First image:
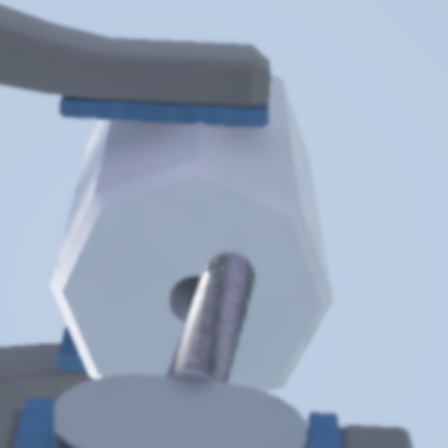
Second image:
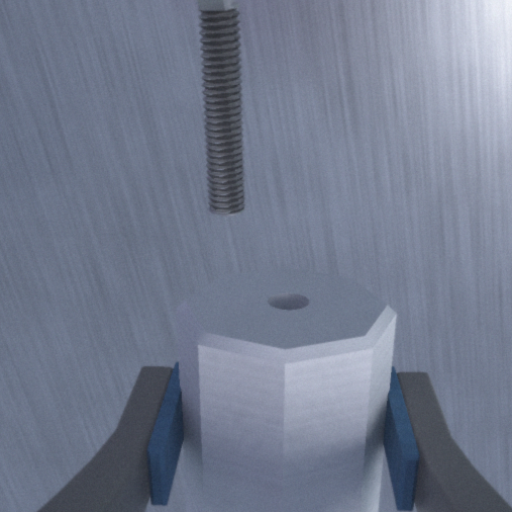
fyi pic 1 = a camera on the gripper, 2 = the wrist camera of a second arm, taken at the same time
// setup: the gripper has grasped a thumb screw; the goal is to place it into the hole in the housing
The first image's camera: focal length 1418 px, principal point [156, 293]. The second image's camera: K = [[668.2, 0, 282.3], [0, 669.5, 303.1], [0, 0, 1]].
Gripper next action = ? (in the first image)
Swing the thumb screw's tail end 7.6° to the right, pivoting on its tip. Shift the thumb screw 3 mm to the left and 8 mm further from the camera. Then push it straight in.
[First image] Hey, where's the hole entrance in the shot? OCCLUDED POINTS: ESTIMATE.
[196, 300]
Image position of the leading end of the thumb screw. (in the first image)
[230, 274]
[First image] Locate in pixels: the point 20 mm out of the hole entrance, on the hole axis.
[192, 392]
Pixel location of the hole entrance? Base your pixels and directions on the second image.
[288, 301]
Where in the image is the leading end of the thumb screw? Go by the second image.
[226, 209]
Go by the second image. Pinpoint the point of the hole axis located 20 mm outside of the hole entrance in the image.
[291, 152]
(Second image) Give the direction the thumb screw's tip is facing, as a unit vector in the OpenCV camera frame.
[-0.01, 0.86, 0.52]
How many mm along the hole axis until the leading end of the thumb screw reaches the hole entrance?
12 mm
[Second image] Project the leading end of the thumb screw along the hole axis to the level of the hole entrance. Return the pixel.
[228, 291]
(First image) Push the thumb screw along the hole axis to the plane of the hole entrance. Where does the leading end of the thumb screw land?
[230, 227]
